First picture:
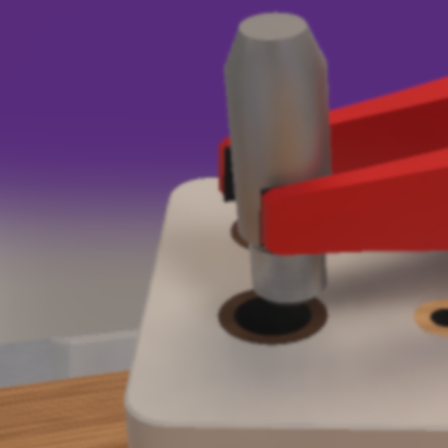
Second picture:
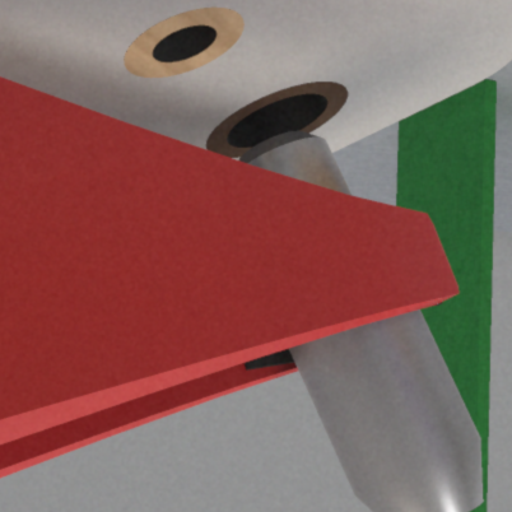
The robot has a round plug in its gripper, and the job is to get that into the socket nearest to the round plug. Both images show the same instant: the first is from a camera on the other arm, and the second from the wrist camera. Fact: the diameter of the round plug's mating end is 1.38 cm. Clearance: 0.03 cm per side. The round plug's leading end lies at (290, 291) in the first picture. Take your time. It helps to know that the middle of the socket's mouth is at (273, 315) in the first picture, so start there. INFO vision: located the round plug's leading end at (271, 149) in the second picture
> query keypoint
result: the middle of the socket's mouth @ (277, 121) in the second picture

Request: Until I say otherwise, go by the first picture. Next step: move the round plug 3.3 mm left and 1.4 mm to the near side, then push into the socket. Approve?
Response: No. Tilt the round plug's rear end 3° right, pivoting on its leading end. Then make that move, and slide it straight in.

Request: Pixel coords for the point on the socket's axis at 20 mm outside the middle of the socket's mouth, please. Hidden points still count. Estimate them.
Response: (271, 218)

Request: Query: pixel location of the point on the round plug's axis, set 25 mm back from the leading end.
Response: (282, 170)

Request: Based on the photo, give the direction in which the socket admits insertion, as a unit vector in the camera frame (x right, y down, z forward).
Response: [-0.03, 0.83, 0.56]

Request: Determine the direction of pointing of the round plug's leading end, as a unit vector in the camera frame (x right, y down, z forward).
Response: [0.01, 0.81, 0.59]

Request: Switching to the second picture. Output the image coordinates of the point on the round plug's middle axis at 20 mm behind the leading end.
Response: (335, 288)

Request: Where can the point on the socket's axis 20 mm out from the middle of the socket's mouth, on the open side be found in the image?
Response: (334, 257)

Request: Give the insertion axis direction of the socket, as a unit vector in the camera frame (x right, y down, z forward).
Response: [-0.37, -0.91, 0.17]

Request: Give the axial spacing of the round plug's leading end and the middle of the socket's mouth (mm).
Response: 4.2

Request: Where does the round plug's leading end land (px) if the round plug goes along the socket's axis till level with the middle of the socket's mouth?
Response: (259, 120)

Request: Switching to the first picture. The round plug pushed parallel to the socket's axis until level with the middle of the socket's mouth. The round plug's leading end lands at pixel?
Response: (290, 311)

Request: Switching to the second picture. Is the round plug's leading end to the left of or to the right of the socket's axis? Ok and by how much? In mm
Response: 2.1 mm left
